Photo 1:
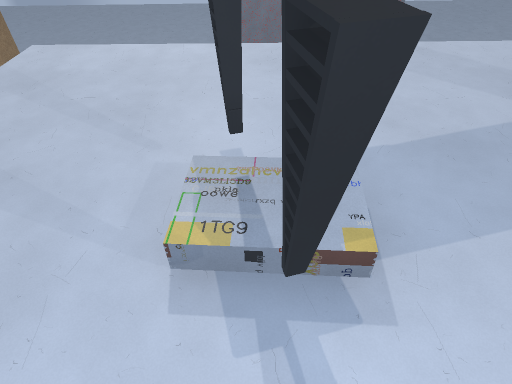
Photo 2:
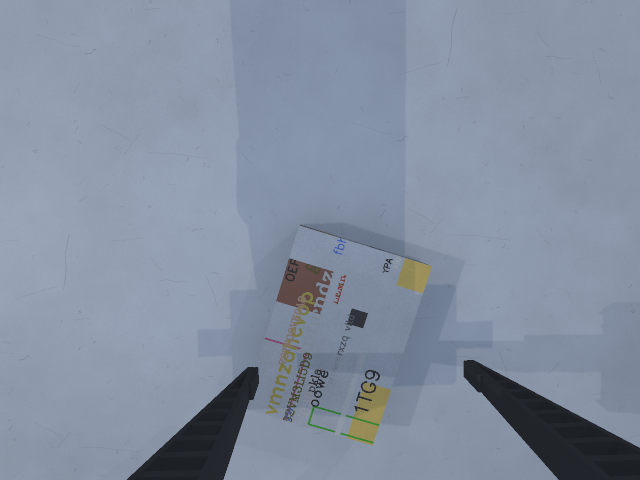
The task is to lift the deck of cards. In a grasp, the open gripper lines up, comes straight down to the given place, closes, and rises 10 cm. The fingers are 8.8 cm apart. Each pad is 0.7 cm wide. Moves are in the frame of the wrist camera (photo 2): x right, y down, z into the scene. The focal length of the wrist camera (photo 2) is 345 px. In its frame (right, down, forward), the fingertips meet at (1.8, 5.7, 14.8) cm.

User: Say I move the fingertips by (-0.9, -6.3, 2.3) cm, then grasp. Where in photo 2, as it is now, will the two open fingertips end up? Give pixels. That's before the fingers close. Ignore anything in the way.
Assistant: (248, 230) and (426, 225)

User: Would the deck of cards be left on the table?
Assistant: Yes.

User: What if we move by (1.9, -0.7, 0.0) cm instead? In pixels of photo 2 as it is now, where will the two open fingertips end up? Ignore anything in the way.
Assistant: (304, 359) and (507, 352)

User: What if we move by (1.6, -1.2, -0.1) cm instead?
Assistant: (296, 347) and (501, 341)

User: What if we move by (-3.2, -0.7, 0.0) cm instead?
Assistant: (184, 359) and (389, 352)

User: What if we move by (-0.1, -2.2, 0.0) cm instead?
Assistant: (256, 323) and (460, 317)

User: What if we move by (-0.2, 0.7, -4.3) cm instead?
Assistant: (225, 453) and (514, 442)

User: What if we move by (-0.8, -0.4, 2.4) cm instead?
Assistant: (251, 348) and (427, 342)
